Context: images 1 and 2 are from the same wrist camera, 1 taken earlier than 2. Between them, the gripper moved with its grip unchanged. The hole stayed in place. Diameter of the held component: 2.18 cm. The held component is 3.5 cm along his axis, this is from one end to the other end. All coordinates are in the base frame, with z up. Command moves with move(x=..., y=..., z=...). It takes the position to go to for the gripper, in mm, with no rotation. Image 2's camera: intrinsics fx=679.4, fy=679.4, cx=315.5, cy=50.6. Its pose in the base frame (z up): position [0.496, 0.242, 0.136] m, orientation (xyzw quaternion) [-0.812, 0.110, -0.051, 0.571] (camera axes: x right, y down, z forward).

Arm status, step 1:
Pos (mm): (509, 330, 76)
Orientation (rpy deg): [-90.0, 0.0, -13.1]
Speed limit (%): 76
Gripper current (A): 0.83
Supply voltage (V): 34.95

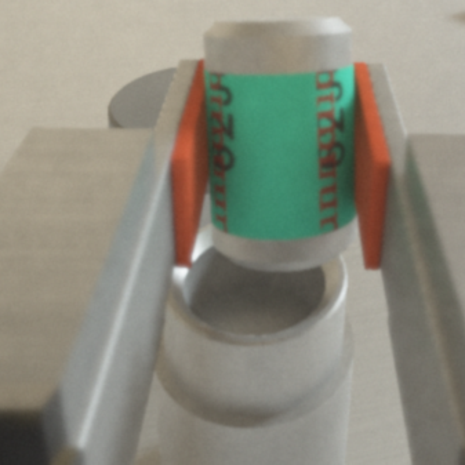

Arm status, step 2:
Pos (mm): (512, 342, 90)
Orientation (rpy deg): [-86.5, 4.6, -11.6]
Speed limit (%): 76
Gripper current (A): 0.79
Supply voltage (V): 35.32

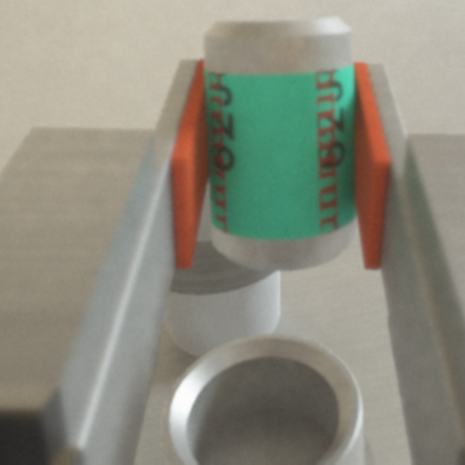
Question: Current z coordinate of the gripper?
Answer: 90 mm
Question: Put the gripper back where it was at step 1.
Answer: move(x=509, y=330, z=76)
